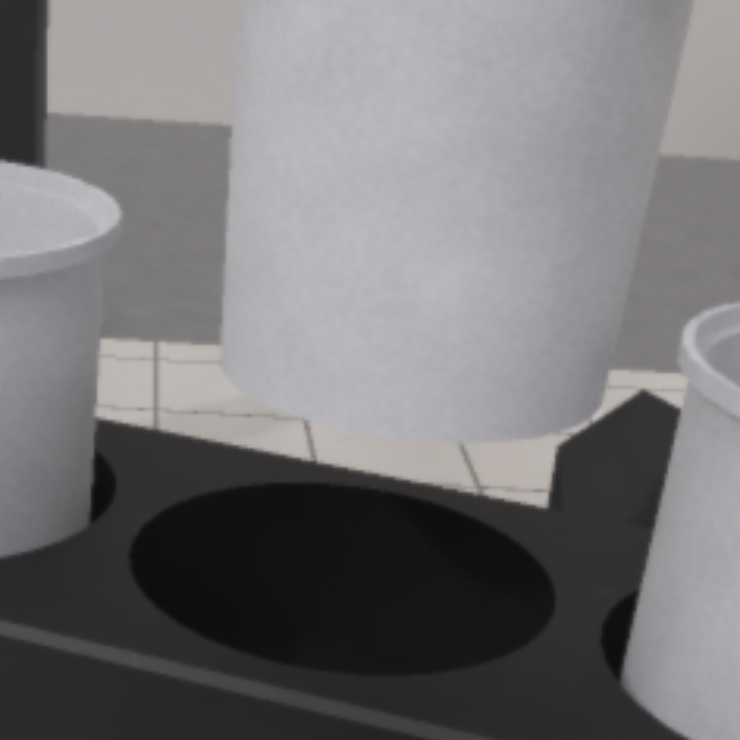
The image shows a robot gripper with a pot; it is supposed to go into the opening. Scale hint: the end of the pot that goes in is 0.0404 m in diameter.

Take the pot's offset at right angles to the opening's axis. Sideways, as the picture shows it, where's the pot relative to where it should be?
Too far right
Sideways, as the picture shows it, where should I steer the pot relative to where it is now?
Further left
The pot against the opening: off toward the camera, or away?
away
